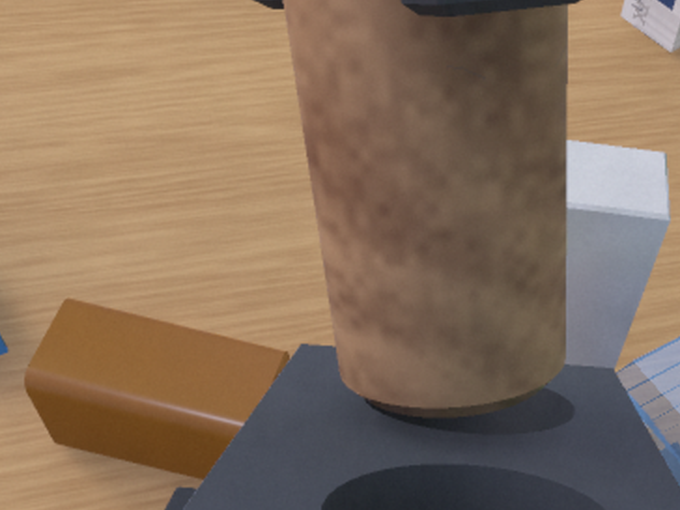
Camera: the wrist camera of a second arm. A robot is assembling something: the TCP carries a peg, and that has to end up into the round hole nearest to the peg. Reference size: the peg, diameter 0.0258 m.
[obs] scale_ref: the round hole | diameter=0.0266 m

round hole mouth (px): (469, 400)
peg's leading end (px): (453, 377)
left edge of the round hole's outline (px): (364, 391)
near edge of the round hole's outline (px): (468, 433)
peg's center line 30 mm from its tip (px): (431, 77)
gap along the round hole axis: 5 mm
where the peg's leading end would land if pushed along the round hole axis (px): (451, 416)

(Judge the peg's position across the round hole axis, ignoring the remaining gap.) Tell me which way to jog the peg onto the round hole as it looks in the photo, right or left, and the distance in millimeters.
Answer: Right, 2 millimeters

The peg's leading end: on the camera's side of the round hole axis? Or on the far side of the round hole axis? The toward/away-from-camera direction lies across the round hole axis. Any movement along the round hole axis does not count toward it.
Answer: camera's side

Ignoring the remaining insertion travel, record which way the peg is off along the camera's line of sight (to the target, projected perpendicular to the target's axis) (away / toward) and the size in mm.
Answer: Toward, 7 mm

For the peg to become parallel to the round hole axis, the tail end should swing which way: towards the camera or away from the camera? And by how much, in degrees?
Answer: away, 8°

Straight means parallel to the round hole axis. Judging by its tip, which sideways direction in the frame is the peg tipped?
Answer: Right
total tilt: 11°
